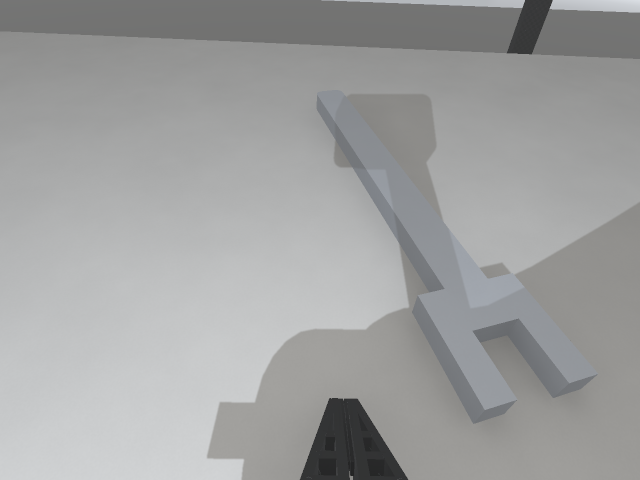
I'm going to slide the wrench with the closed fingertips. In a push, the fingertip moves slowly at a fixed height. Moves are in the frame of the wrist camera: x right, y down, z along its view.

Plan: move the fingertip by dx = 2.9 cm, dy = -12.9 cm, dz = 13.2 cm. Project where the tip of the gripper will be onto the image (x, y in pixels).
[372, 135]

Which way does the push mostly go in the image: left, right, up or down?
up

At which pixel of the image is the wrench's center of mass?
[399, 201]

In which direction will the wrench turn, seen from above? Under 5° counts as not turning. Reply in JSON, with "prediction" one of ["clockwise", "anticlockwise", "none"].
{"prediction": "clockwise"}
